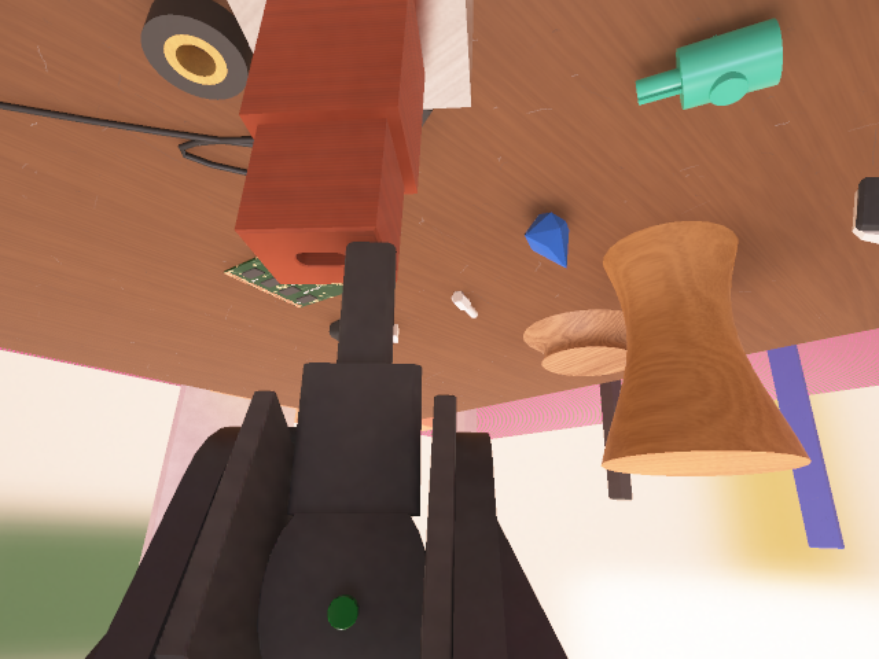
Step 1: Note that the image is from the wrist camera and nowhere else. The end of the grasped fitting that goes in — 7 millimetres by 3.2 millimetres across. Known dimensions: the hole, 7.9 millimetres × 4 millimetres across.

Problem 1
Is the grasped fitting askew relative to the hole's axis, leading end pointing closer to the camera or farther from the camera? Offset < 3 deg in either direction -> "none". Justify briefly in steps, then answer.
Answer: If it were straight, the grasped fitting would be seen about 60° from end-on
It's seen about 59° from end-on
Its back end leans 60 - 59 = 1° closer to the camera, so its leading end points farther from the camera
Answer: none
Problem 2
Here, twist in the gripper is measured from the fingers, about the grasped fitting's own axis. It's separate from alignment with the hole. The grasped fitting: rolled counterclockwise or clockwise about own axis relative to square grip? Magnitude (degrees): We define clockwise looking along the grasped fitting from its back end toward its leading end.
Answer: 4 deg clockwise
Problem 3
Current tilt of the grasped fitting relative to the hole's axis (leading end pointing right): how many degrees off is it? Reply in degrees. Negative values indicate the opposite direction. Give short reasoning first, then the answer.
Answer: Leading end at (371, 247)
30 mm back along its center line: (358, 467)
If it were straight, that would be at (349, 467)
The difference has a component of 8.9 px right
At about 8.53 px/mm, that's 8.9 / 8.53 = 1.0 mm
Its back end leans asin(1.0 / 30) = 2° that way, so its leading end points left
Answer: -2
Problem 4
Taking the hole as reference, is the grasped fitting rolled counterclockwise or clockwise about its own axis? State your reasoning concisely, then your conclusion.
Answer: Across its leading end, its midline runs from (346, 247) to (396, 248)
Matched to the hole, that would run from (347, 249) to (396, 246)
So it's rolled about 8° clockwise
Answer: clockwise
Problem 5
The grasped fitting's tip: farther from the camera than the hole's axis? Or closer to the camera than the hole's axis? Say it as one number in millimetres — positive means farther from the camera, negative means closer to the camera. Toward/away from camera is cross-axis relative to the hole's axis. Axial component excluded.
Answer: -6.2
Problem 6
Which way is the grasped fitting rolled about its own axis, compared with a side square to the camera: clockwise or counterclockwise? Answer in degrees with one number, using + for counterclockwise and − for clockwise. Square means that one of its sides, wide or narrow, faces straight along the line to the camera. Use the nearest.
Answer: +7
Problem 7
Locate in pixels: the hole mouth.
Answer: (322, 260)
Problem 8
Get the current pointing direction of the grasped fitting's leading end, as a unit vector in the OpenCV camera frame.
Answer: [0.00, -0.92, 0.39]
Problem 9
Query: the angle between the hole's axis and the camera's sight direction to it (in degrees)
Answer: 62
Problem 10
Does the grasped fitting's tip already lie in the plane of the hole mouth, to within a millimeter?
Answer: yes
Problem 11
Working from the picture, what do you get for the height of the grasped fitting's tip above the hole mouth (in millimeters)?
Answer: 0.3
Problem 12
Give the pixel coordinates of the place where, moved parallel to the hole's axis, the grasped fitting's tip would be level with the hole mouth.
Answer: (371, 246)
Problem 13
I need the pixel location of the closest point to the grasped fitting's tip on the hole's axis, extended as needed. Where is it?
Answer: (321, 262)
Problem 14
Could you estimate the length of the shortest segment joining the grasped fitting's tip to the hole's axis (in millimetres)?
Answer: 9.2
